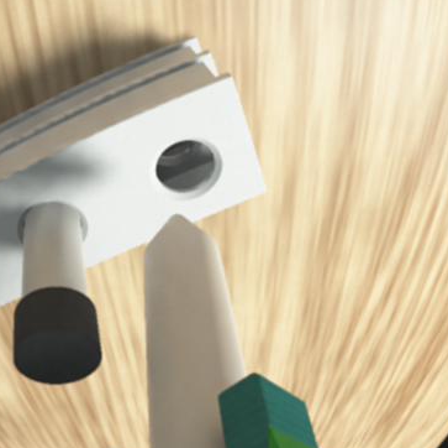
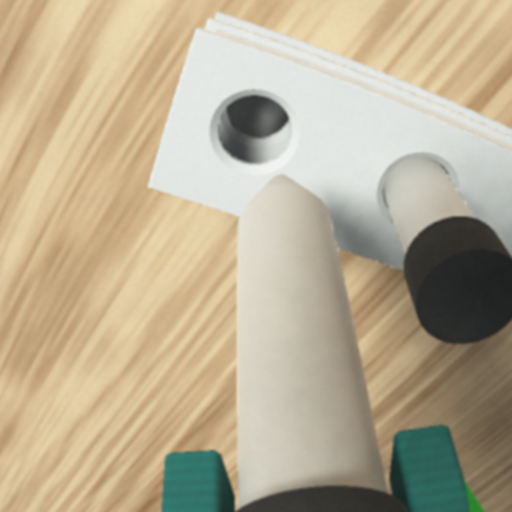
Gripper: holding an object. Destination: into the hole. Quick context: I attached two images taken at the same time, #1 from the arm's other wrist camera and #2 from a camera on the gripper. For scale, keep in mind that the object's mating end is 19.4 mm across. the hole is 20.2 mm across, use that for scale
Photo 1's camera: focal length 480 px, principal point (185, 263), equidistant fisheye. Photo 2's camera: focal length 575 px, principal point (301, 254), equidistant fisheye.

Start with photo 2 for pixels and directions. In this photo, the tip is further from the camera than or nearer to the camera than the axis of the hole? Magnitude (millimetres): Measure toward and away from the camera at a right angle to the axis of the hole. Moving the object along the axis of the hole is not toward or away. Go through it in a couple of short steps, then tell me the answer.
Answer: Photo 2: tip at (280, 183), hole at (254, 133)
Photo 1: tip at (176, 220), hole at (186, 170)
Let g be the gap along the axis, d the offset away from photo 2's camera, and s the offset to the right in photo 2
s ≈ 7.6 mm
In photo 2 it looks 10.3 mm out along the axis: 0.3 g + 0.95 d - 0.08 s = 10.3
In photo 1 it looks 12.0 mm out along the axis: 0.56 g - 0.81 d + 0.19 s = 12.0
Solving: g = 24.3 mm, d = 3.8 mm
Final answer: further, 3.8 mm

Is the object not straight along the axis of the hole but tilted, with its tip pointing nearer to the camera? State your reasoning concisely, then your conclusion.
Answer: If it were straight, the object would be seen about 22° from end-on
It's seen about 31° from end-on
Its back end leans 31 - 22 = 9° further from the camera, so its tip points nearer to the camera
Final answer: yes

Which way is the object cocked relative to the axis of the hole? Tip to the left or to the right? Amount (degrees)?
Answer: left, 4 degrees

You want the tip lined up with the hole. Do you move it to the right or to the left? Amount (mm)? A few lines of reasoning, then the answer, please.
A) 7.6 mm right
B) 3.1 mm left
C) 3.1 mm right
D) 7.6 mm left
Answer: Tip at (280, 183), hole at (254, 133)
Gap along the axis ≈ 24.3 mm
Pushed straight in, it lands at (281, 148)
Its miss has a component of 28.6 px to the right
Scale that way ≈ 3.75 px/mm
Offset = 28.6 / 3.75 = 7.6 mm
Final answer: D

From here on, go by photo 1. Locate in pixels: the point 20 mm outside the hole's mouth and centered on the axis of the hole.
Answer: (202, 205)

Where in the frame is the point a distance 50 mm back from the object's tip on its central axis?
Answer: (193, 356)

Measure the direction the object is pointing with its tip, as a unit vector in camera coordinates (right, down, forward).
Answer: [-0.08, -0.62, 0.78]

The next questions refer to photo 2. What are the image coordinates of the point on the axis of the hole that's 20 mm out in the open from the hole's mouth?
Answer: (249, 158)

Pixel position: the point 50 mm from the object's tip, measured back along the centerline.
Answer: (296, 343)

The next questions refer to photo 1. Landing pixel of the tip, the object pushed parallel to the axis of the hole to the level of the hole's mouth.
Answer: (161, 176)

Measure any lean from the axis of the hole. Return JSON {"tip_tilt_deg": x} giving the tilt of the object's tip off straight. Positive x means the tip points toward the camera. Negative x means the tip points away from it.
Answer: {"tip_tilt_deg": -7}
